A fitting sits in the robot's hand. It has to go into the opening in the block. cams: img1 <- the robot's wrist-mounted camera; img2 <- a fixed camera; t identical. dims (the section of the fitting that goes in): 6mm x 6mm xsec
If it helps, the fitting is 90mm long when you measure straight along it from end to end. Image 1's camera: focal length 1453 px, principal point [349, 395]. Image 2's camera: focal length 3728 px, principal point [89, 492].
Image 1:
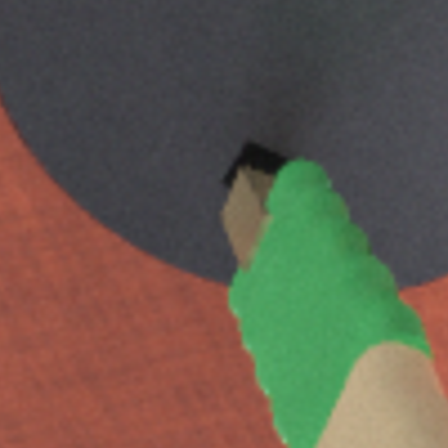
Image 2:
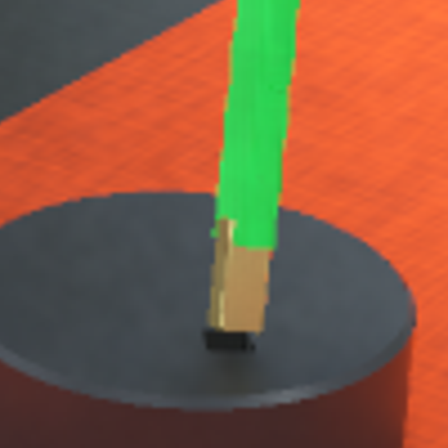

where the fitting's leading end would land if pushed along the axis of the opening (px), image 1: [260, 187]
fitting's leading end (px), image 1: [257, 201]
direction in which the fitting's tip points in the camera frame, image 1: [-0.22, -0.45, 0.87]
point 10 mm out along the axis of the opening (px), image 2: [232, 272]
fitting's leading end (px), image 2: [235, 328]
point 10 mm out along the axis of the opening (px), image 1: [251, 234]
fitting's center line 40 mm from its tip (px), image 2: [266, 21]
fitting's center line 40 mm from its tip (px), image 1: [343, 375]
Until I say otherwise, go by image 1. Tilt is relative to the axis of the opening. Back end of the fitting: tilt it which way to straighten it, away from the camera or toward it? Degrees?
Away from the camera, 18°
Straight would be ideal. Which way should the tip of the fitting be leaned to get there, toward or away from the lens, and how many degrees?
Toward the lens, 18°
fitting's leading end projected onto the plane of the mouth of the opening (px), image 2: [233, 345]
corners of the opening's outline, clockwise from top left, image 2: [200, 330], [247, 328], [256, 351], [208, 352]
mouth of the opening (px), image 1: [261, 175]
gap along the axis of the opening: 2.4 mm
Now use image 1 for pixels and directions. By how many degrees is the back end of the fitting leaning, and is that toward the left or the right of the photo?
13°, toward the right.
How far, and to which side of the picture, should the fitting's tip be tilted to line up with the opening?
13° to the right
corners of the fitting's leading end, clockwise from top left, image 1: [241, 164], [295, 184], [273, 237], [219, 218]
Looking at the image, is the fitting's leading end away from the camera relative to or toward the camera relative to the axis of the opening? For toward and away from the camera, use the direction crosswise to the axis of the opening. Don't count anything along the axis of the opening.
away
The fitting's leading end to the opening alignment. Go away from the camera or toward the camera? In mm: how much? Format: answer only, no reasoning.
toward, 1.5 mm
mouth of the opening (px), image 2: [228, 340]
